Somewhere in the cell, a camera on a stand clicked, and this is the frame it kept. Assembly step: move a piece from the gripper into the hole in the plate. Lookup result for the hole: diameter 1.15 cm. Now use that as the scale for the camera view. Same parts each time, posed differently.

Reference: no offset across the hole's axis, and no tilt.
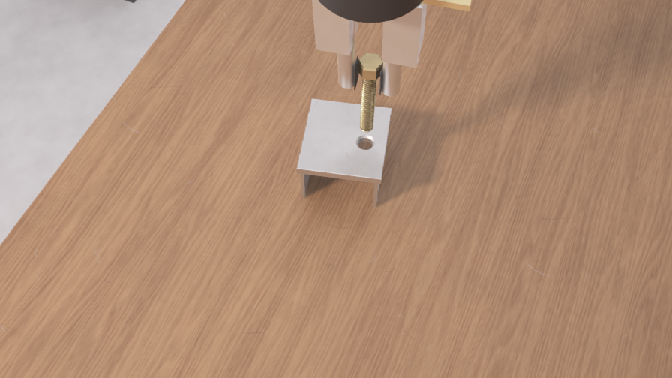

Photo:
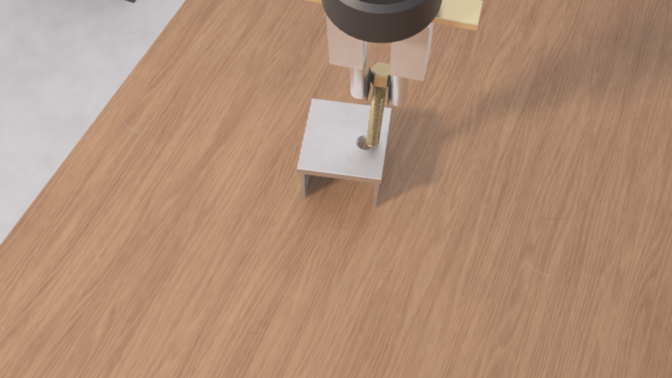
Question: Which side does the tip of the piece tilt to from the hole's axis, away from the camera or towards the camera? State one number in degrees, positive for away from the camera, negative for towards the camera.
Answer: -9

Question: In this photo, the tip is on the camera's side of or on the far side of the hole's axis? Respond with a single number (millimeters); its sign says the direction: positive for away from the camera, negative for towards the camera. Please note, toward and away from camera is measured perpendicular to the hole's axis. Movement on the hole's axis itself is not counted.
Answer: -1

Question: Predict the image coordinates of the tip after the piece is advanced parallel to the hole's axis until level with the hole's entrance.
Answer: (372, 143)

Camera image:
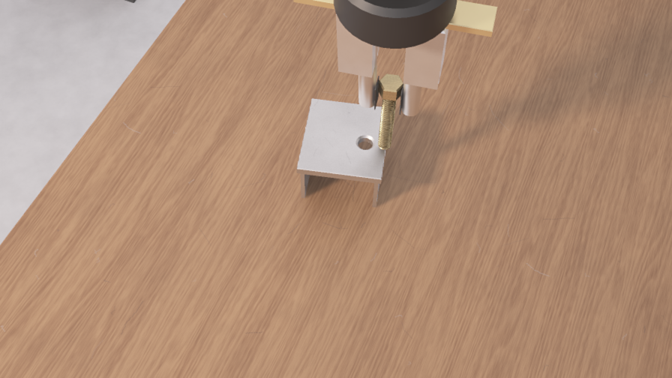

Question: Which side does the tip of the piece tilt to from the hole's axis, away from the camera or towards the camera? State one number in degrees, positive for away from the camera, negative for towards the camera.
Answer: 1

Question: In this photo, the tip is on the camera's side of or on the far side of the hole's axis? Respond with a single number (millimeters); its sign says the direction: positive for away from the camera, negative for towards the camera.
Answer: -3

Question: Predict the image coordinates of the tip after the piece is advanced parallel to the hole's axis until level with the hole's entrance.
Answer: (384, 146)

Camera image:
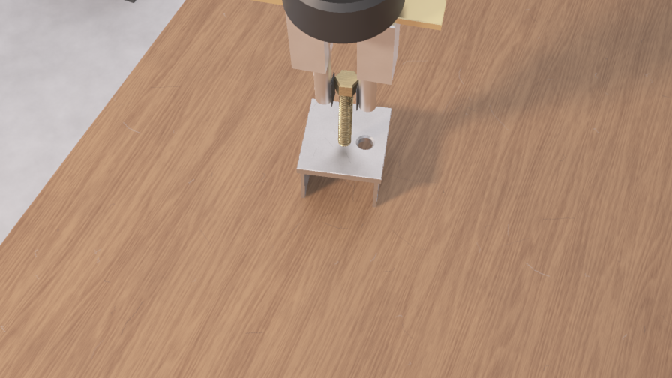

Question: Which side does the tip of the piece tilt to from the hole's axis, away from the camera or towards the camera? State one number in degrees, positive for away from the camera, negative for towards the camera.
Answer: 0

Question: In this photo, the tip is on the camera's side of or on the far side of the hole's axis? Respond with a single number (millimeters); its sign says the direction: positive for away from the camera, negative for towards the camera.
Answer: -5

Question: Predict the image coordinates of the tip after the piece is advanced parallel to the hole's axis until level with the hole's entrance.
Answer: (344, 146)

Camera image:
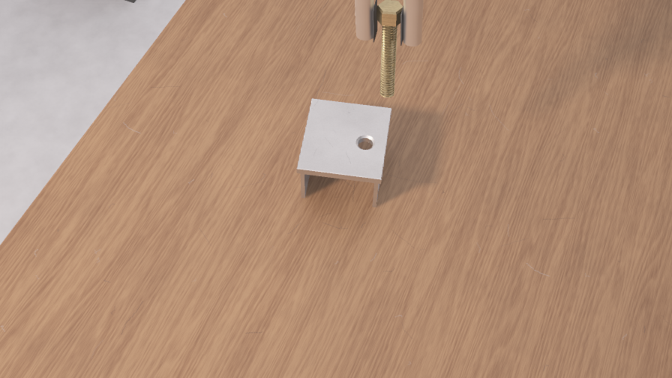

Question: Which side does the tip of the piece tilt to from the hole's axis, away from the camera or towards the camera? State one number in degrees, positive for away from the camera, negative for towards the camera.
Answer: -10

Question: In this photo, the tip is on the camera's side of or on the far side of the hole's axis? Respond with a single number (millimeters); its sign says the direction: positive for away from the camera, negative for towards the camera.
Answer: -8

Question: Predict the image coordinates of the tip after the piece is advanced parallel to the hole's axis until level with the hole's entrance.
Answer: (381, 152)

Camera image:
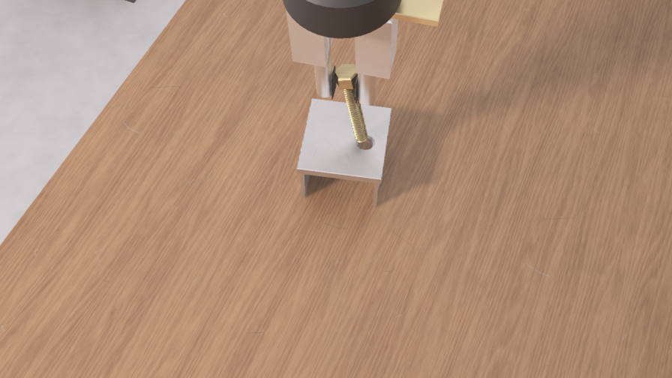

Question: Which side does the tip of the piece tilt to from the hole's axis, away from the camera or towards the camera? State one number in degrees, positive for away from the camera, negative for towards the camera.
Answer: -2

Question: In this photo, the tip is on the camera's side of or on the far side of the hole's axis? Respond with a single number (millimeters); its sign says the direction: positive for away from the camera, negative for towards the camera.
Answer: 1

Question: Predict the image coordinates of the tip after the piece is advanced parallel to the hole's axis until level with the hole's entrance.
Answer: (361, 140)

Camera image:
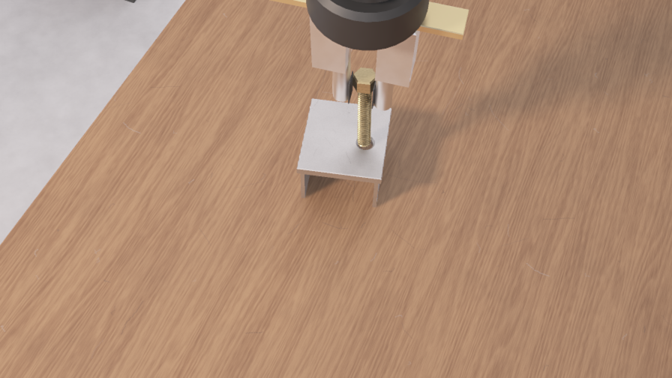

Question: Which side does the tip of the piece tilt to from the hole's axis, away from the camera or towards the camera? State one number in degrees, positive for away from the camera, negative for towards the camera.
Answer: -3

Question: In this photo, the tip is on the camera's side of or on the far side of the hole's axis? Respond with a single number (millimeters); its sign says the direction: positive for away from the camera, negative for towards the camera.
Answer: -1

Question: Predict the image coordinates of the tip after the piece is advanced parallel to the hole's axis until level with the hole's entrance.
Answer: (363, 143)

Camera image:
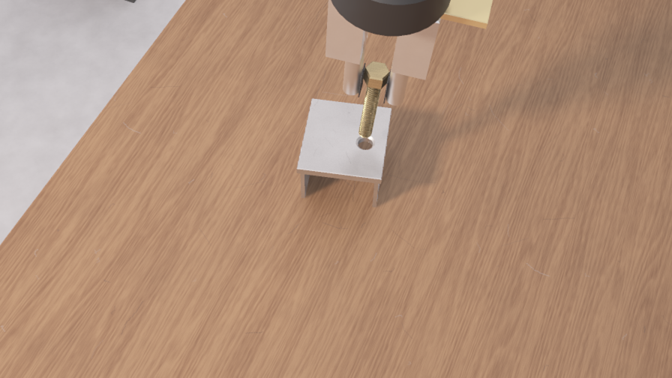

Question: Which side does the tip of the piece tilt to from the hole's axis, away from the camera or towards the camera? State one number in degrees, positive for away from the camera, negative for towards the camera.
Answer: 1

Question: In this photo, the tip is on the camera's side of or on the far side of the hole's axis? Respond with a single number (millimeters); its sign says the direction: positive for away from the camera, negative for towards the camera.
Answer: -3

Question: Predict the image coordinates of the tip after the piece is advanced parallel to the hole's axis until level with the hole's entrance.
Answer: (364, 146)
